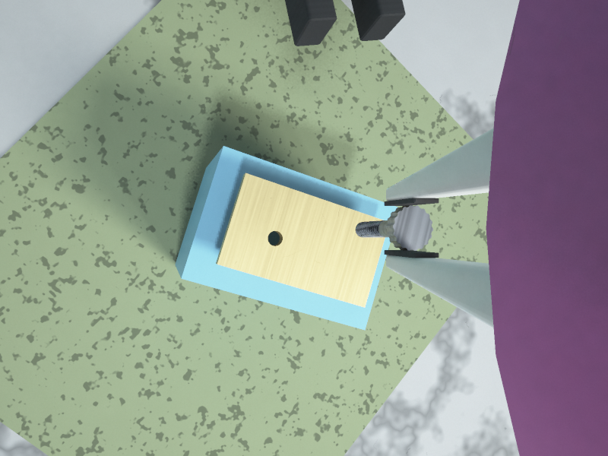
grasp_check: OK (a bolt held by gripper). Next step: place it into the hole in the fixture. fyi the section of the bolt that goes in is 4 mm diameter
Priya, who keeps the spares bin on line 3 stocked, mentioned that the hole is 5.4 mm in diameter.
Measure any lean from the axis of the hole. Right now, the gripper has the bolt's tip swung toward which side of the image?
Left

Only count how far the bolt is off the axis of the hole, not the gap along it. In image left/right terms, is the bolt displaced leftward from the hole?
No

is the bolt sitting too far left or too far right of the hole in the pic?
too far right

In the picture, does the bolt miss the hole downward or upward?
It misses upward in the picture.

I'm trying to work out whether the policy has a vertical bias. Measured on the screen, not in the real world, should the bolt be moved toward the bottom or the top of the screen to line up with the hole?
Bottom

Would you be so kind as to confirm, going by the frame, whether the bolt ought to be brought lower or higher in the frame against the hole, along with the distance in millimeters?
Lower, 3.3 mm
